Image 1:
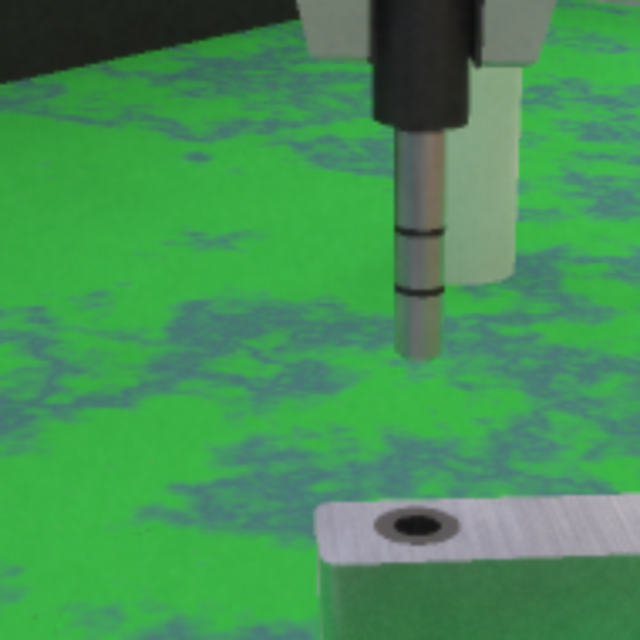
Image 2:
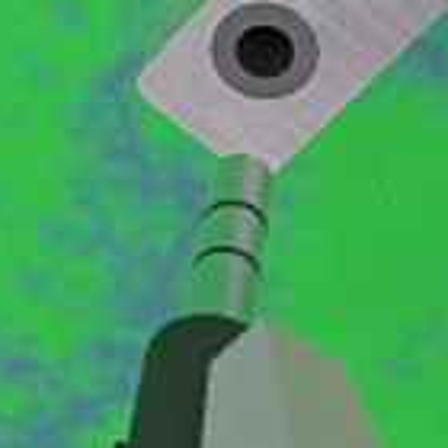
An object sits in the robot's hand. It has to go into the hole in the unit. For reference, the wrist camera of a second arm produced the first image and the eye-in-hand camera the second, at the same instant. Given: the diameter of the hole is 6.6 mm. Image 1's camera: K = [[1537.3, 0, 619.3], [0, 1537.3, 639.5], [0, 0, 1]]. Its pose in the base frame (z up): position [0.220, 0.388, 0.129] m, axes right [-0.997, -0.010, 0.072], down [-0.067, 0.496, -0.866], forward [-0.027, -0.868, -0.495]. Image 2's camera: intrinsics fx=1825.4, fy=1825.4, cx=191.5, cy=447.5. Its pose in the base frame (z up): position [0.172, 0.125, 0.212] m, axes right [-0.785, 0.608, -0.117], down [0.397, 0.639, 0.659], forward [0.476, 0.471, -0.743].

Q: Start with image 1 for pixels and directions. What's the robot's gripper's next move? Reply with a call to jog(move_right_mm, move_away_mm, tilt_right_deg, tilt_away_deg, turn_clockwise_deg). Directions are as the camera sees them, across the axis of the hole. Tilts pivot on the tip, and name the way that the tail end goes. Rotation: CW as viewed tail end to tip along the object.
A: jog(0.0, 0.0, 0, 0, 0)
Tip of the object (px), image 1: [418, 356]
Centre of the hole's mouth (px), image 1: [417, 525]
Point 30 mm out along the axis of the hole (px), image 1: [419, 315]
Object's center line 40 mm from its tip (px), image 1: [421, 32]
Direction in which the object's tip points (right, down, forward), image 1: [-0.07, 0.86, 0.50]
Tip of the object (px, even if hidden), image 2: [242, 175]
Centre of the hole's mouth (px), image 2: [264, 51]
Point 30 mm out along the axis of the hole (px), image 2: [237, 206]
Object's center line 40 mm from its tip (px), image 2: [197, 443]
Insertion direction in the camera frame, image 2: [0.12, -0.66, 0.74]
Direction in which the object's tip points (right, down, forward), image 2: [0.11, -0.66, 0.74]
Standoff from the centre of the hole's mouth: 24 mm
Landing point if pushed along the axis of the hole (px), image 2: [264, 51]
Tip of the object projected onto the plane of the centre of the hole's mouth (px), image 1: [417, 525]
